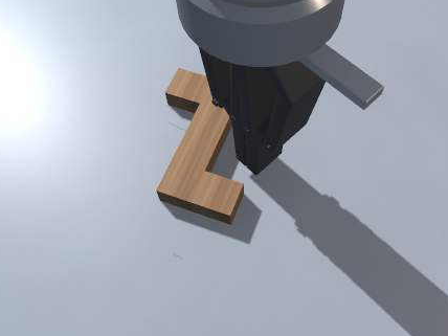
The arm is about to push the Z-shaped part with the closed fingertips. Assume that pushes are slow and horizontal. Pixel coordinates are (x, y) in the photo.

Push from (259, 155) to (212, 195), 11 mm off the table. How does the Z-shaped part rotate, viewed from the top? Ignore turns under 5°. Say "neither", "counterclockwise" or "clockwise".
clockwise
